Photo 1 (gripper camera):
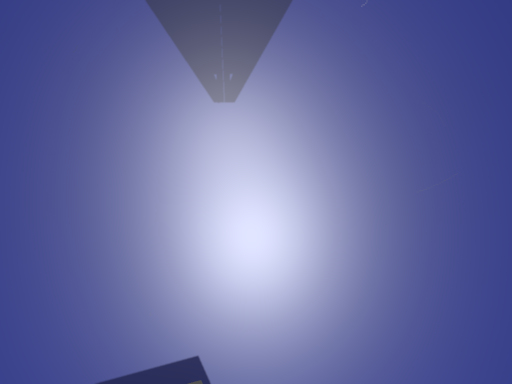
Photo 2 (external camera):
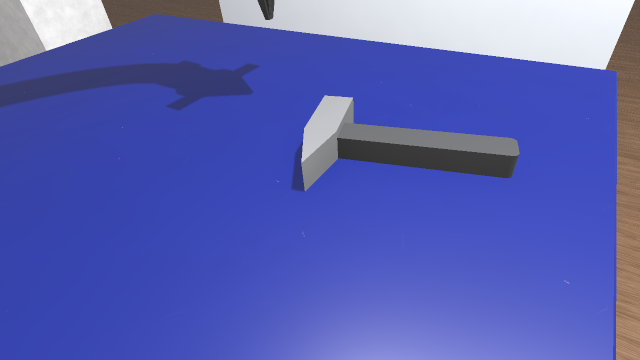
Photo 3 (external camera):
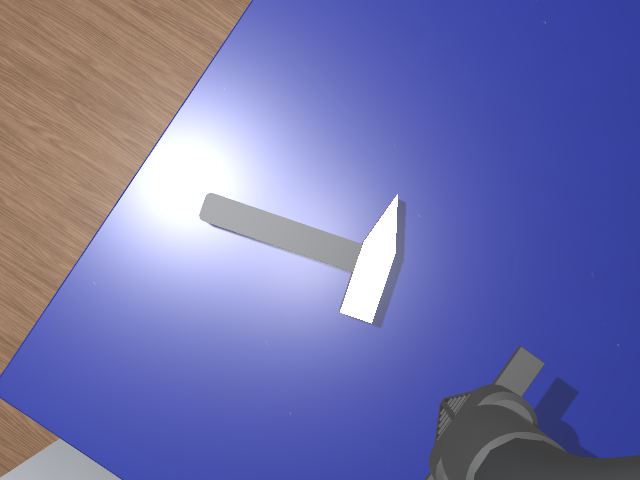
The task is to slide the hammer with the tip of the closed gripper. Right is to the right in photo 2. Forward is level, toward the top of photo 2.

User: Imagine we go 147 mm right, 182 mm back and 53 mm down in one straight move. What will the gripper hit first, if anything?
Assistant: Nothing
